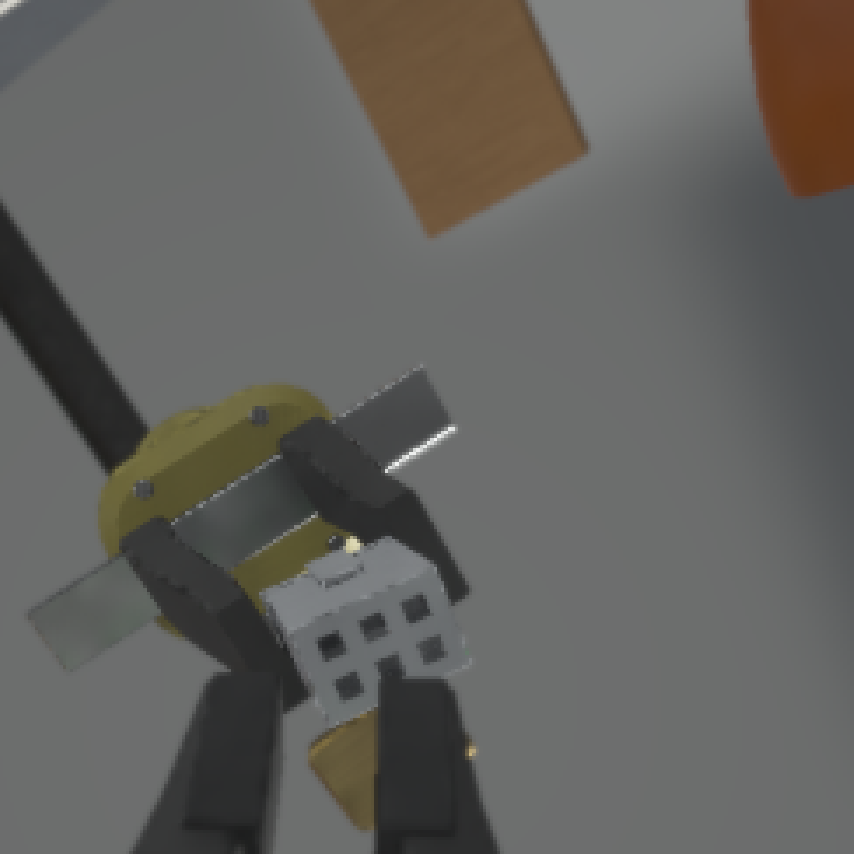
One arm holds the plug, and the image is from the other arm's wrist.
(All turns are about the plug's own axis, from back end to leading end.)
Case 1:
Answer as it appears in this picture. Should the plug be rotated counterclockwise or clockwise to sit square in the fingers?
Counterclockwise
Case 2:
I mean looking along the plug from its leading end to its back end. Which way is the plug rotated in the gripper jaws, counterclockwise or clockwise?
Clockwise
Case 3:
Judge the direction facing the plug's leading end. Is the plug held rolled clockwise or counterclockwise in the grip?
Clockwise
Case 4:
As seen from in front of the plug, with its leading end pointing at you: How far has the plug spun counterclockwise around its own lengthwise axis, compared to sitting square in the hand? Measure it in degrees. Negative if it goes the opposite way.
-9
